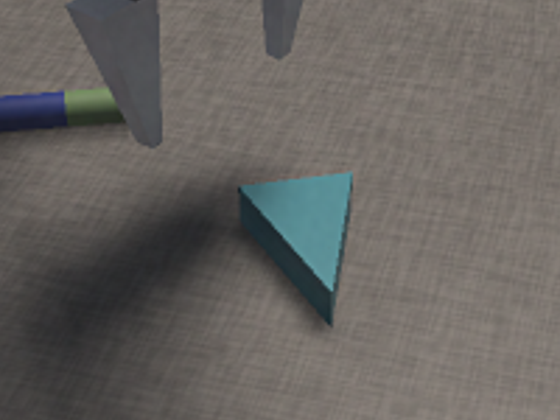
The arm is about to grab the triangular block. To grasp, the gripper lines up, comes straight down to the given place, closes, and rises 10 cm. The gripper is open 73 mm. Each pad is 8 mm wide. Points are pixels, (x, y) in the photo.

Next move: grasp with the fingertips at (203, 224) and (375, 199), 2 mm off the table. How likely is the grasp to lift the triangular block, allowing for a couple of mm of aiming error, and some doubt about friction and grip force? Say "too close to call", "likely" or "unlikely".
likely
